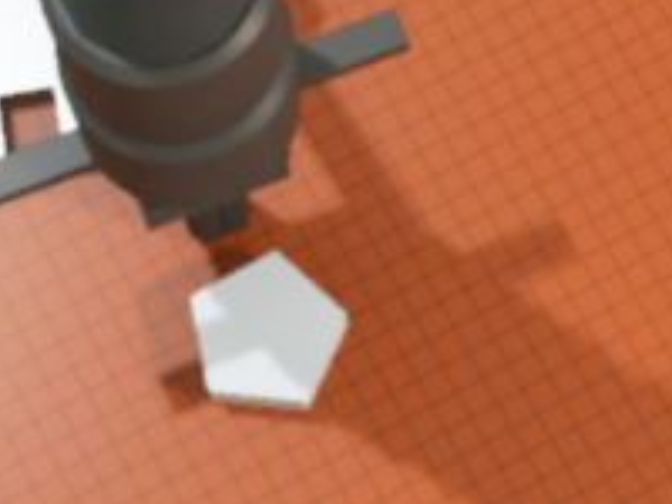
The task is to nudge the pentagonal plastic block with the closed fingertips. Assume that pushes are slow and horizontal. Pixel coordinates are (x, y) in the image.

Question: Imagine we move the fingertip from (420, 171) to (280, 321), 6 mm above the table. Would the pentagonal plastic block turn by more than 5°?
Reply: No
